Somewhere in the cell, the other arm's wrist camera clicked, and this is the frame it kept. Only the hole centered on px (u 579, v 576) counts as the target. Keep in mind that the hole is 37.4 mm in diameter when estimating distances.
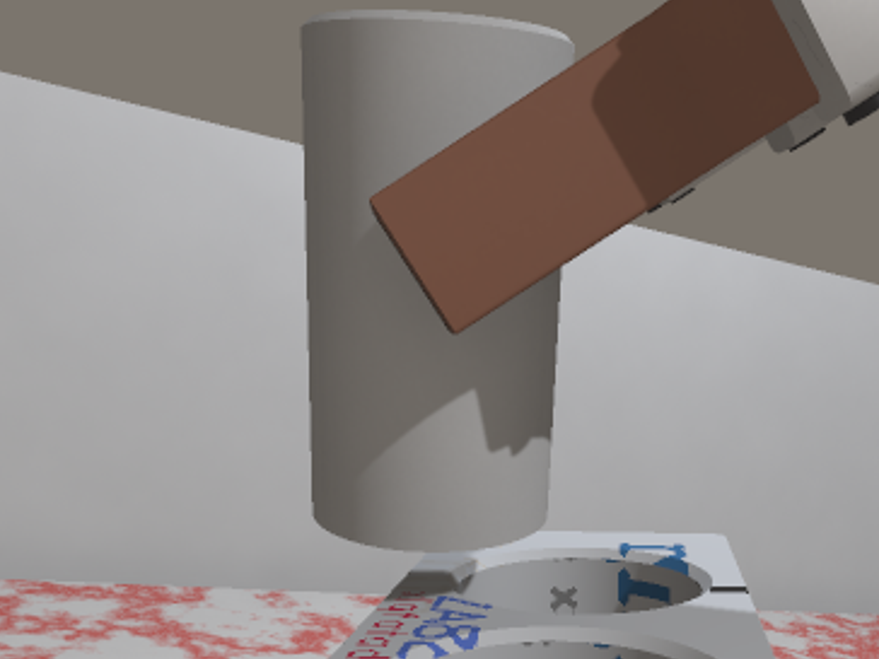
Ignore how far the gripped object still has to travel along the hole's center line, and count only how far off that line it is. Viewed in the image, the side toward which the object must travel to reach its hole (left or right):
Right
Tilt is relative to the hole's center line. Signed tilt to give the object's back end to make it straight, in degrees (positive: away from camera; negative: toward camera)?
+8°
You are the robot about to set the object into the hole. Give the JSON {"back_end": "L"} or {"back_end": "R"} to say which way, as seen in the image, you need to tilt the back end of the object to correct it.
{"back_end": "L"}
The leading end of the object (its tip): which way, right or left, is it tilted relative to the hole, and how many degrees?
Left, 3°
